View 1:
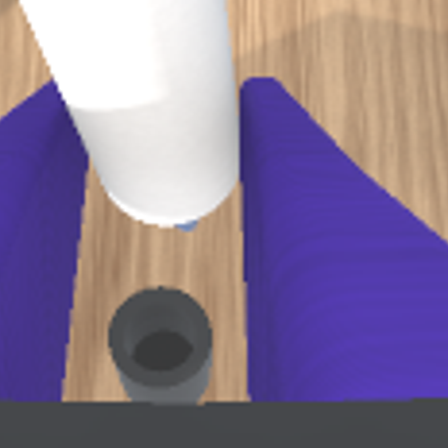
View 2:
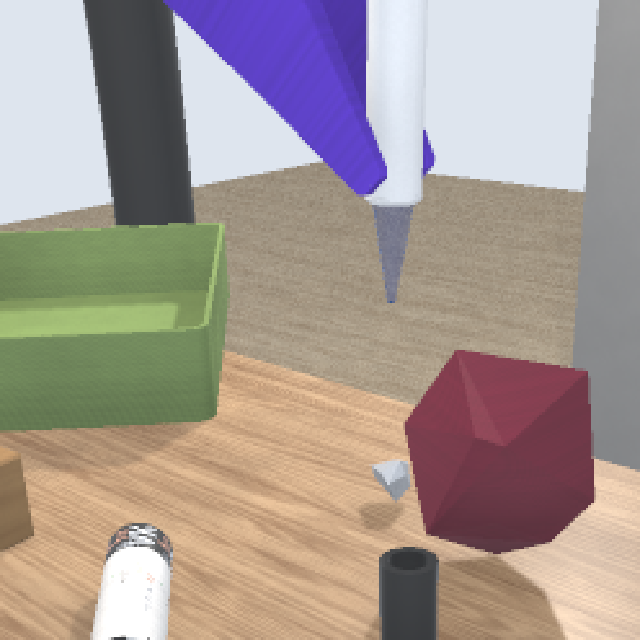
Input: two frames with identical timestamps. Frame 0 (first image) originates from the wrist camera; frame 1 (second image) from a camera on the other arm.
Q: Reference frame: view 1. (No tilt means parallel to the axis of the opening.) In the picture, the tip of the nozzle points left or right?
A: right

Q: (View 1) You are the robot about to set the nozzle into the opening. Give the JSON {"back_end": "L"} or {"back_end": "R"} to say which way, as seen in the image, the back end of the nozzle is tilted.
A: {"back_end": "L"}

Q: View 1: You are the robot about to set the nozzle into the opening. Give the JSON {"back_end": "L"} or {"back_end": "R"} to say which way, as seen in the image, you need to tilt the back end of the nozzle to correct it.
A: {"back_end": "R"}

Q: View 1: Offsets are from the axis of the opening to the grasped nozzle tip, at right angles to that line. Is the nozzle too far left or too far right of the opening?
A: right

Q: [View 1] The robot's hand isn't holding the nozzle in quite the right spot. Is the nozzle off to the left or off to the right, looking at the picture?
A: It's off to the right.

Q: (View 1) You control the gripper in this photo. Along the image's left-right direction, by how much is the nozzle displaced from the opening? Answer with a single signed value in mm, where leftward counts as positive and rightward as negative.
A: -5.0 mm

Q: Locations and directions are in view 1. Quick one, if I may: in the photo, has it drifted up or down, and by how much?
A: Down, 1.5 mm

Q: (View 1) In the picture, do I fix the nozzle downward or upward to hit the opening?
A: Fix it upward in the picture.

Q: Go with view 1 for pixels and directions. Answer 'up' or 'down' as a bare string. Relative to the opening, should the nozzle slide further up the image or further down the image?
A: up
